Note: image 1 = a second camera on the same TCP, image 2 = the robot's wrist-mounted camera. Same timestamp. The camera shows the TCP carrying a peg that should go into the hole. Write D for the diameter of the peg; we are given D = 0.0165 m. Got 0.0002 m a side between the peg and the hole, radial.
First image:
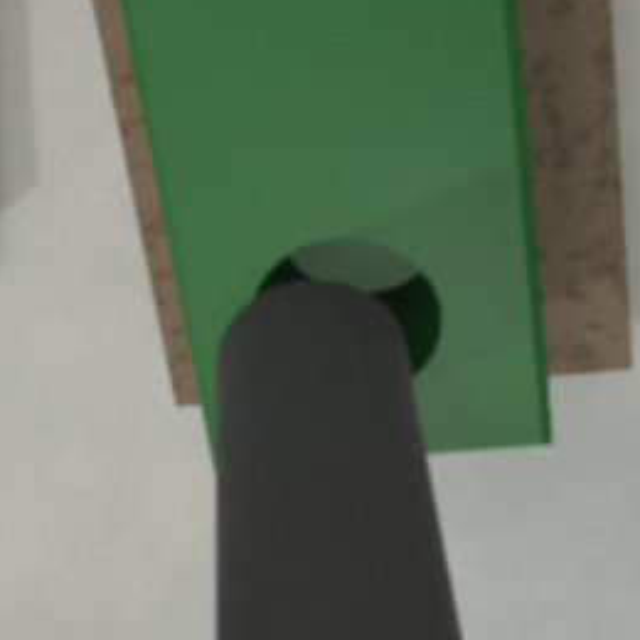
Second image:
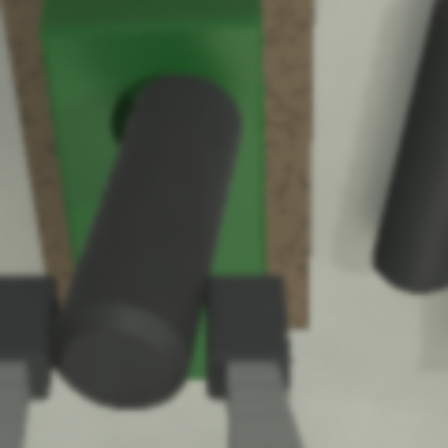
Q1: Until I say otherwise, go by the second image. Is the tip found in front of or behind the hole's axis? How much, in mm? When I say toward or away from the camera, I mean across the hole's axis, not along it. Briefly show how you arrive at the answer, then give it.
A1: The second image: tip at (189, 117), hole at (167, 124)
The first image: tip at (310, 347), hole at (347, 320)
Let g be the gap along the axis, d the offset away from the second image's camera, and s the offset to the right in the second image
s ≈ 3.3 mm
In the second image it looks -1.2 mm out along the axis: 0.52 g + 0.85 d - 0.01 s = -1.2
In the first image it looks 2.7 mm out along the axis: 0.56 g - 0.82 d + 0.14 s = 2.7
Solving: g = 1.0 mm, d = -2.0 mm
So: 2.0 mm in front
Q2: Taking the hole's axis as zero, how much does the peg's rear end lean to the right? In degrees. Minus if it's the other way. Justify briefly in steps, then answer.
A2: Tip at (189, 117)
50 mm back along its center line: (125, 338)
If it were straight, that would be at (189, 341)
The difference has a component of 64.9 px to the left
At about 8.57 px/mm, that's 64.9 / 8.57 = 7.6 mm
Its rear end leans asin(7.6 / 50) = 9° that way, so its tip points to the right
So: -9
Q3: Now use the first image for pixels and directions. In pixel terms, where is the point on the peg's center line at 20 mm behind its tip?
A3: (324, 496)
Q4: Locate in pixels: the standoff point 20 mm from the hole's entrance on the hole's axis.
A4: (327, 468)
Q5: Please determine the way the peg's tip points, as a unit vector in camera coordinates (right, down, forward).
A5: [-0.18, -0.40, 0.90]
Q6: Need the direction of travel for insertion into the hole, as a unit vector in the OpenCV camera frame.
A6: [-0.03, -0.41, 0.91]
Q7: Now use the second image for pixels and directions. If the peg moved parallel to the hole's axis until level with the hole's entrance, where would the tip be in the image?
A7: (189, 113)
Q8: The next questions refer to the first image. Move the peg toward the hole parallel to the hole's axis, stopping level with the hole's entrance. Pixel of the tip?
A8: (311, 340)
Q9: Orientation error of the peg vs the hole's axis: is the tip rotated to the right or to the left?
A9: Left
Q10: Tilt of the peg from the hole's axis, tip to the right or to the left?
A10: Left
